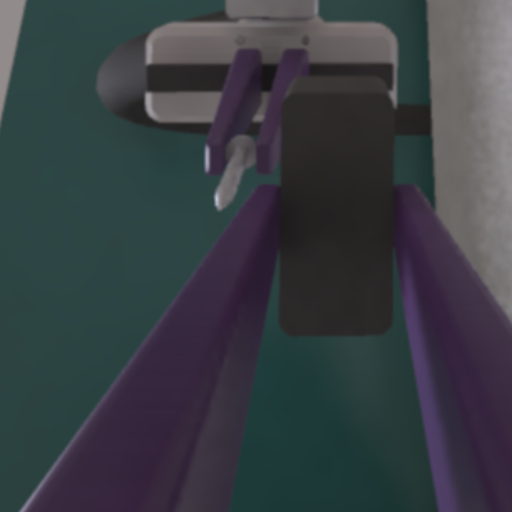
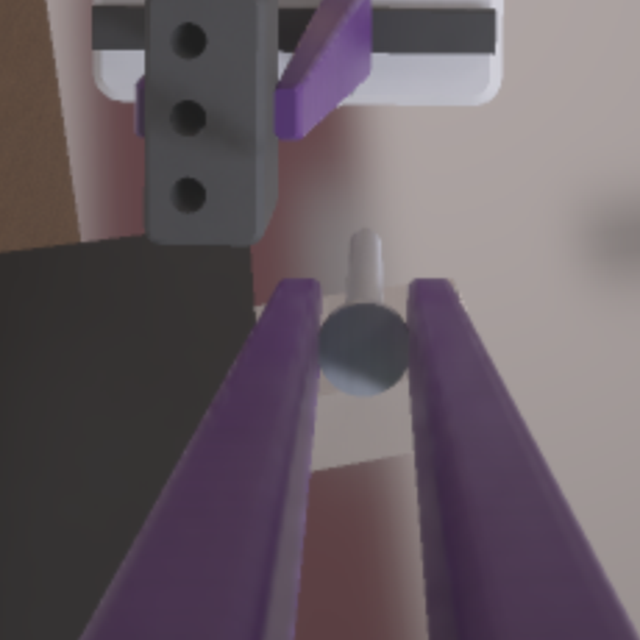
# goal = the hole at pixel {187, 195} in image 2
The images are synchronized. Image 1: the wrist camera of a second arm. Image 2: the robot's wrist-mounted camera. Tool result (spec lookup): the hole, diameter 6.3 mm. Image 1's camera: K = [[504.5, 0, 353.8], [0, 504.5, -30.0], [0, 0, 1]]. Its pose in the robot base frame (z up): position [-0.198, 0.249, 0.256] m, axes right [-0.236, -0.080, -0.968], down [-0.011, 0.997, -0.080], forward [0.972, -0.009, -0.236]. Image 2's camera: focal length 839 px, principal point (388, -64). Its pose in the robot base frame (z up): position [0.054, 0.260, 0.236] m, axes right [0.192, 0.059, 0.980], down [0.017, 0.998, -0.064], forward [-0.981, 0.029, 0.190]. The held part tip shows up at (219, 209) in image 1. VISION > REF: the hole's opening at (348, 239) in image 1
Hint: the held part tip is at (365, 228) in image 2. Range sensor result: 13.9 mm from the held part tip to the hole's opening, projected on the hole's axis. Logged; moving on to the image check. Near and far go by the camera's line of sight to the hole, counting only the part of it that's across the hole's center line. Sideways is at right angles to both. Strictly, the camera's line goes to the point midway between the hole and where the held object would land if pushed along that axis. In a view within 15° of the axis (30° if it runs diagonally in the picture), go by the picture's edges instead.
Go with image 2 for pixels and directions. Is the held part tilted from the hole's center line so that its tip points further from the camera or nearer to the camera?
further
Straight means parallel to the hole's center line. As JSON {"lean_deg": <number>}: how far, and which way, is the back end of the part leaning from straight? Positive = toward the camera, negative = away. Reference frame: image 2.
{"lean_deg": 2}
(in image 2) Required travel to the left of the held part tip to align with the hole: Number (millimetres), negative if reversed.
28
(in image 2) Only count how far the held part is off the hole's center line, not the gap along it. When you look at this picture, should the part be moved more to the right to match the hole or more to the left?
left
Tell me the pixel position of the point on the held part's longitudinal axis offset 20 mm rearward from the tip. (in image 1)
(233, 174)
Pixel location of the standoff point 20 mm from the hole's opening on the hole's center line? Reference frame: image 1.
(346, 197)
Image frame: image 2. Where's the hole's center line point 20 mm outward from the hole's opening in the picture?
(153, 241)
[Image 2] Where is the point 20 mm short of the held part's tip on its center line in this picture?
(364, 283)
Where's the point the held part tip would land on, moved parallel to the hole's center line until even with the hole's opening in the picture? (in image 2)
(368, 197)
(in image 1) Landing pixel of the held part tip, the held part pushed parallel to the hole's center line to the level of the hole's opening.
(203, 239)
